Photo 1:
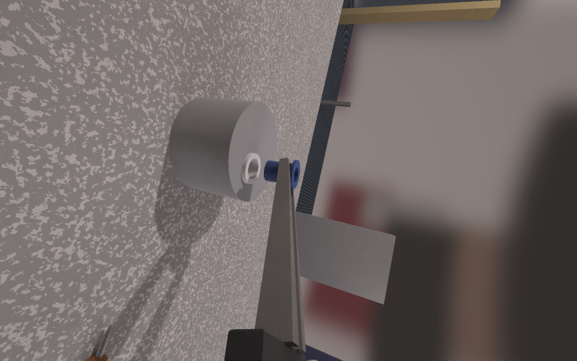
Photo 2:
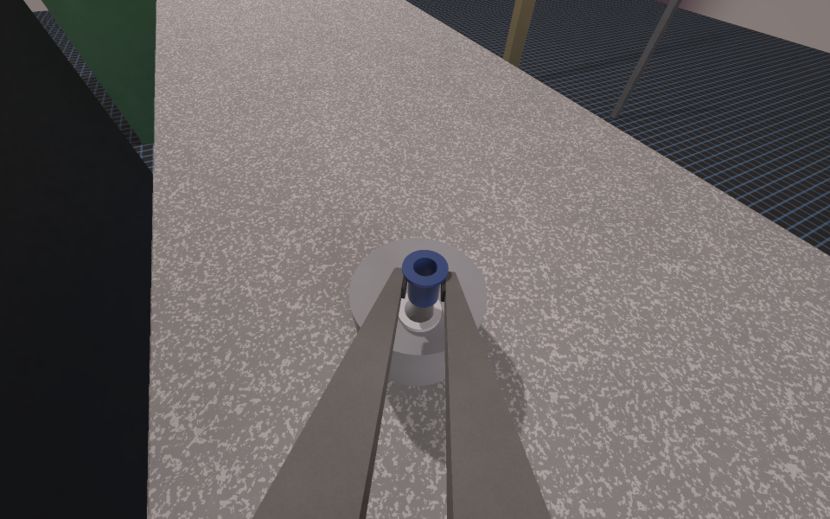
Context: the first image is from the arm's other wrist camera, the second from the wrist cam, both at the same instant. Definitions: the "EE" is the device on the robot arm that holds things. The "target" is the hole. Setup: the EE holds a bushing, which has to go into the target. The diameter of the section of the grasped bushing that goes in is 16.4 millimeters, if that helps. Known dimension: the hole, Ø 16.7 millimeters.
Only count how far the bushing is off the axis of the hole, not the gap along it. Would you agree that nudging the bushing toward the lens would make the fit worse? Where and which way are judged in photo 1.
No
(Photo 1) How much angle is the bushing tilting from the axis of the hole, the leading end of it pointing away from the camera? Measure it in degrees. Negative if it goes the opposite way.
-1.5
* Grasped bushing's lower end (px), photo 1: (268, 170)
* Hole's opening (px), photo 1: (253, 168)
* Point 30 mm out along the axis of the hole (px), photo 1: (288, 175)
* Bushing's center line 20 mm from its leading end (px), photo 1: (292, 174)
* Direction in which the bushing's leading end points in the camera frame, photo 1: [-0.95, -0.14, 0.28]
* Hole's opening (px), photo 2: (419, 309)
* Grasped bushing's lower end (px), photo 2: (423, 294)
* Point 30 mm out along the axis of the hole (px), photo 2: (421, 277)
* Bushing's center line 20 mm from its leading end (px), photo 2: (424, 270)
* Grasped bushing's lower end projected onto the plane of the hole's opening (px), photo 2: (422, 305)
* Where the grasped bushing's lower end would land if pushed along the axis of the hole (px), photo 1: (254, 168)
